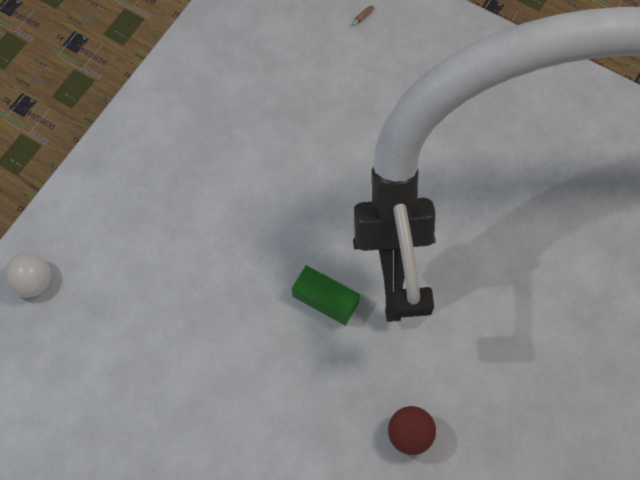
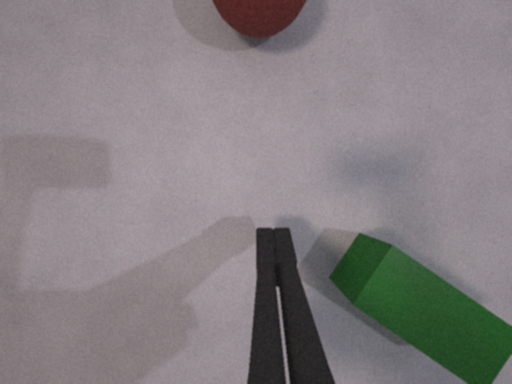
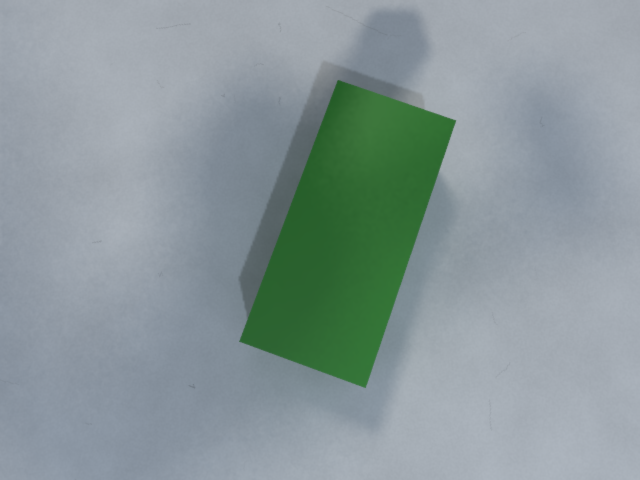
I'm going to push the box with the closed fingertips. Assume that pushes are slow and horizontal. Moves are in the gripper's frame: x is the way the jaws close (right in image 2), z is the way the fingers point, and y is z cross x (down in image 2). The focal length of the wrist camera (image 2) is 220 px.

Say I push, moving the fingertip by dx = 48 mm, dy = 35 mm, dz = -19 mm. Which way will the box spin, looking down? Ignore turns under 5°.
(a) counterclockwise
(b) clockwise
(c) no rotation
a
